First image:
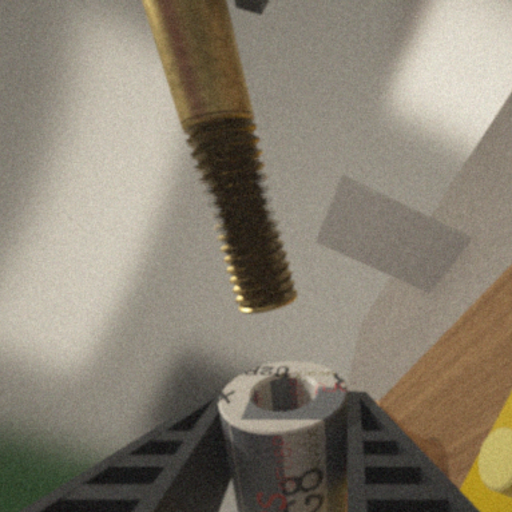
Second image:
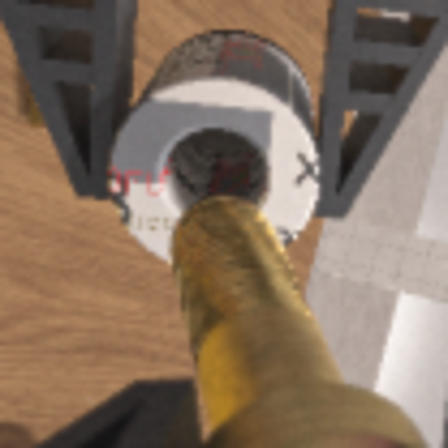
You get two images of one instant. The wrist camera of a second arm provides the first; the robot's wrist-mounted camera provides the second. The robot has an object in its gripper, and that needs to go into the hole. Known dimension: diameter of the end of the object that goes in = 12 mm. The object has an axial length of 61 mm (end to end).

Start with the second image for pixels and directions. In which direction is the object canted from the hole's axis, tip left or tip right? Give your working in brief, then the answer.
Tip at (221, 242)
30 mm back along its center line: (261, 358)
If it were straight, that would be at (202, 349)
The difference has a component of 60.3 px right
At about 11.31 px/mm, that's 60.3 / 11.31 = 5.3 mm
Its rear end leans asin(5.3 / 30) = 10° that way, so its tip points left
So: Left

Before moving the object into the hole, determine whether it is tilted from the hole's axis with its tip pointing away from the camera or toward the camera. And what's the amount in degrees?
0°

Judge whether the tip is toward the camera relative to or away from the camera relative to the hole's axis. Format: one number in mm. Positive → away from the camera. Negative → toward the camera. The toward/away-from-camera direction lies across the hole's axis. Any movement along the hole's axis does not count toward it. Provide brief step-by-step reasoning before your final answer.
The second image: tip at (221, 242), hole at (214, 178)
The first image: tip at (268, 303), hole at (284, 390)
Let g be the gap along the axis, d the offset away from the second image's camera, and s the offset to the right in the second image
s ≈ 2.4 mm
In the second image it looks 7.0 mm out along the axis: 0.28 g + 0.96 d - 0.03 s = 7.0
In the first image it looks 17.1 mm out along the axis: 0.84 g + 0.52 d + 0.18 s = 17.1
Solving: g = 18.6 mm, d = 1.9 mm
So: 1.9
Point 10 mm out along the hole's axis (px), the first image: (281, 348)
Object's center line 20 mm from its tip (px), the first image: (239, 195)
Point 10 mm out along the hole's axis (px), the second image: (209, 200)
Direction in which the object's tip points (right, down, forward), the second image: [-0.33, -0.33, 0.88]
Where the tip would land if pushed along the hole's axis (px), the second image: (230, 196)
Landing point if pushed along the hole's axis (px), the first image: (276, 384)
